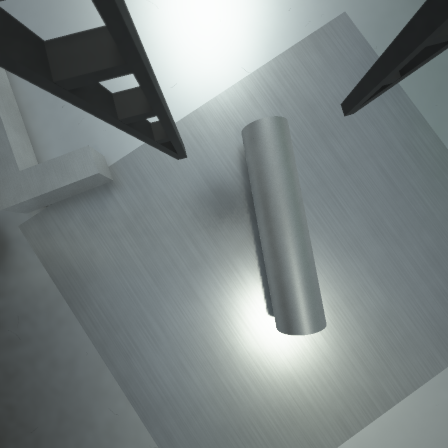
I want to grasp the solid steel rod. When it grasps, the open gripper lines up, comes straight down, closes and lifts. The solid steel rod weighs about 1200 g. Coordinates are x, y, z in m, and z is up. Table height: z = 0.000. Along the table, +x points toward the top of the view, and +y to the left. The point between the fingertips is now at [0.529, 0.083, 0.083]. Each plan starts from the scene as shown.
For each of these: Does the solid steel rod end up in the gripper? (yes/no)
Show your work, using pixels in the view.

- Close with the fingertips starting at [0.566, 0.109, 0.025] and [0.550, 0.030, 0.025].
Open fingertips: [216, 116] and [323, 137]
Their height above the table: 0.025 m
Way in: clear.
The fingers overlap it by 0.011 m from their tips.
They meet a corner or a slope.
That's too steep for friction to hold.
Answer: no

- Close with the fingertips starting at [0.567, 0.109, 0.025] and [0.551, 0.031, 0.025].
Open fingertips: [215, 115] and [322, 136]
Their height above the table: 0.025 m
Way in: clear.
The fingers overlap it by 0.011 m from their tips.
They meet a corner or a slope.
That's too steep for friction to hold.
Answer: no
